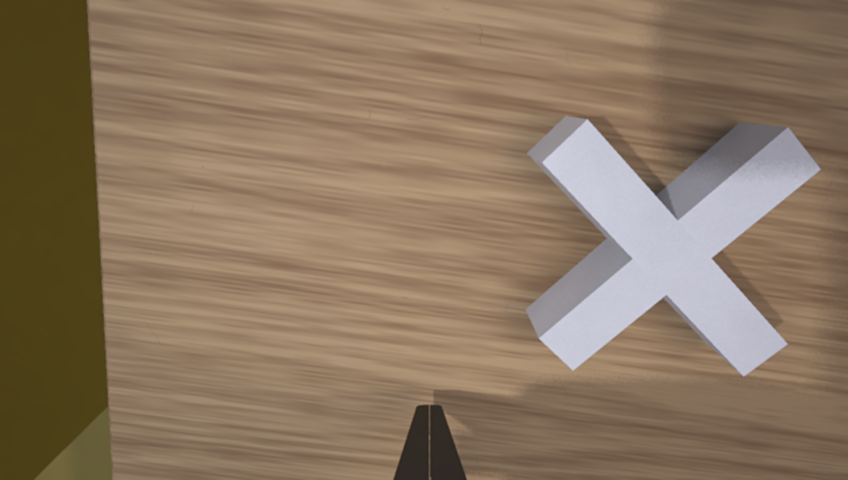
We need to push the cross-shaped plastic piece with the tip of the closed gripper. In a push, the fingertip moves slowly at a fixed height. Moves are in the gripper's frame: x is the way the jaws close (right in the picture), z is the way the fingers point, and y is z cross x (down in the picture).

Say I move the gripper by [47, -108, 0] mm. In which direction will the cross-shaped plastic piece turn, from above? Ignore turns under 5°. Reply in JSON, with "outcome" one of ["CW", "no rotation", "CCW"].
{"outcome": "CW"}
